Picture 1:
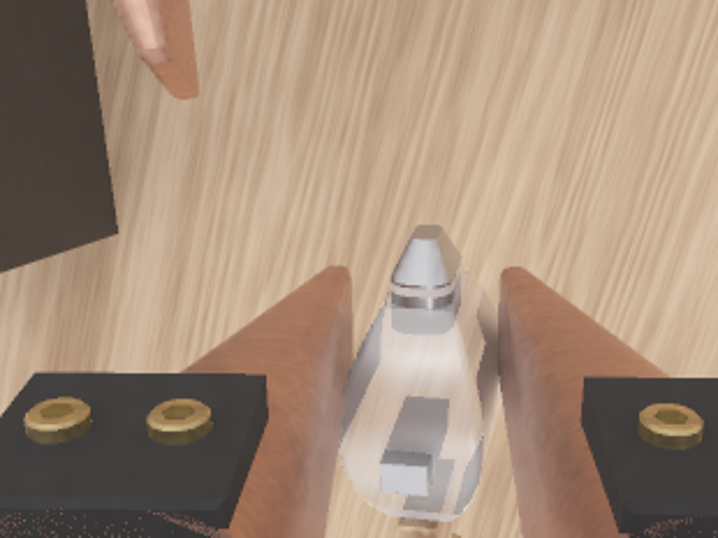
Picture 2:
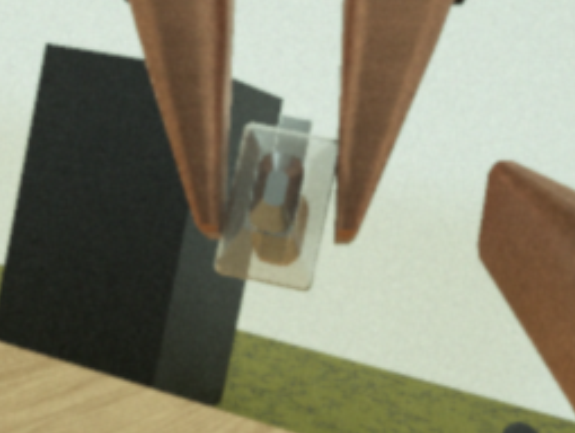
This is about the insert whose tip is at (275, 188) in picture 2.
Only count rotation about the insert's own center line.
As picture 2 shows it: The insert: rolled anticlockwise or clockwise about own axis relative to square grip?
clockwise

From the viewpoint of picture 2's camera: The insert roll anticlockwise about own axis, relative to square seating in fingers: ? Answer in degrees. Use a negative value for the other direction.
-10

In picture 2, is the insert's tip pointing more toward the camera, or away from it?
toward

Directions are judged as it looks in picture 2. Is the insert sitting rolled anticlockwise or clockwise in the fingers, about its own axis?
clockwise

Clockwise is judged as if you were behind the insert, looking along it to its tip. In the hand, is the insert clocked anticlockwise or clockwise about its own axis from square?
anticlockwise
